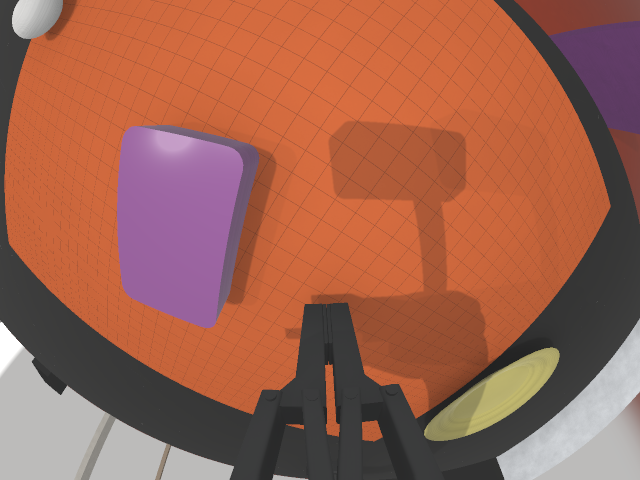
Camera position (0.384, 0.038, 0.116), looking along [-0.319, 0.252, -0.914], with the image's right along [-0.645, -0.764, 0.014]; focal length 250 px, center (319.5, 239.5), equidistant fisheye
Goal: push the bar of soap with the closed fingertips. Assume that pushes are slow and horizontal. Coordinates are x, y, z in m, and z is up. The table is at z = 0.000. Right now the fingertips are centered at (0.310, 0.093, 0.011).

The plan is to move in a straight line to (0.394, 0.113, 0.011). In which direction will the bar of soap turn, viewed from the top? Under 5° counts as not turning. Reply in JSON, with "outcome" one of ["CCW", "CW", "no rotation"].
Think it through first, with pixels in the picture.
The push goes from (326, 315) to (187, 229).
In the picture, it goes mostly left.
The center of mass is at (178, 228).
The push's line passes through the center of mass.
Pushing left, through the center of mass, slides it with almost no turn.
Answer: {"outcome": "no rotation"}

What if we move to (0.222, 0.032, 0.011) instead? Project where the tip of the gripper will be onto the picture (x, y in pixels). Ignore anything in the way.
(471, 333)
